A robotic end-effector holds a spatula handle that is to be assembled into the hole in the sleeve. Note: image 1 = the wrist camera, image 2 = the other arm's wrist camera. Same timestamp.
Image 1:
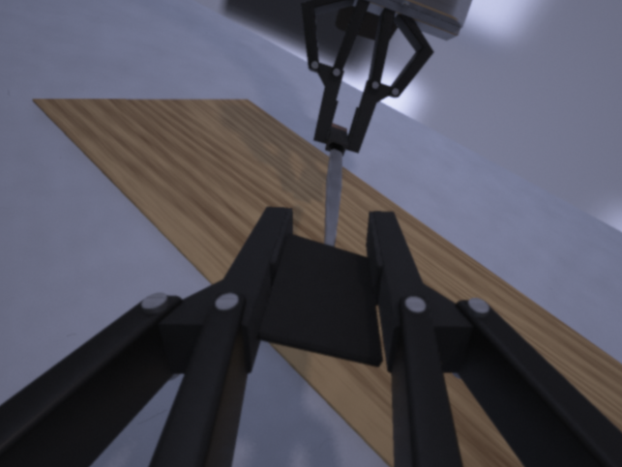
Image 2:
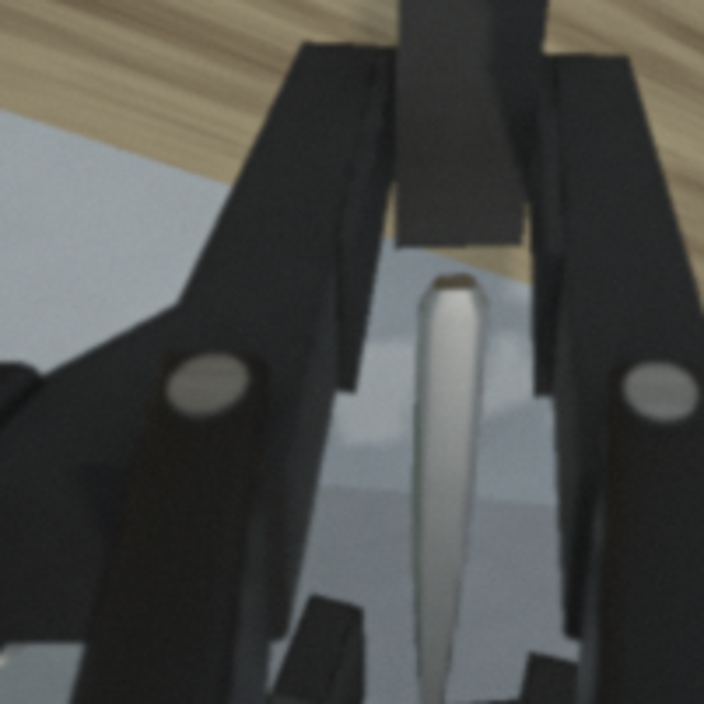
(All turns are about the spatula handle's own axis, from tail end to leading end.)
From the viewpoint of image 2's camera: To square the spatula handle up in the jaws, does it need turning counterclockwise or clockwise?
clockwise
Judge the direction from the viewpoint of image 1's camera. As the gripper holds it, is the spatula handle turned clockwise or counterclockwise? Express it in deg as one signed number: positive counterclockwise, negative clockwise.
-18
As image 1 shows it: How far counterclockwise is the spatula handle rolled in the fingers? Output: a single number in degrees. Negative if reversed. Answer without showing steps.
-18
